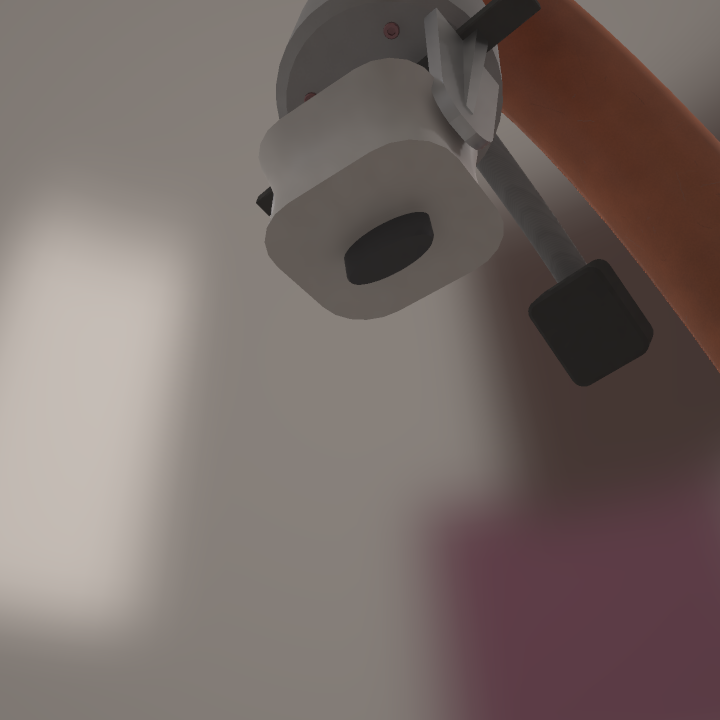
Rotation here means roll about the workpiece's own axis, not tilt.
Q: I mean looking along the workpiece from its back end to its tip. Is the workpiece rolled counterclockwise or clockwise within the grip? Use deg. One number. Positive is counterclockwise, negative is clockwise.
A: 8
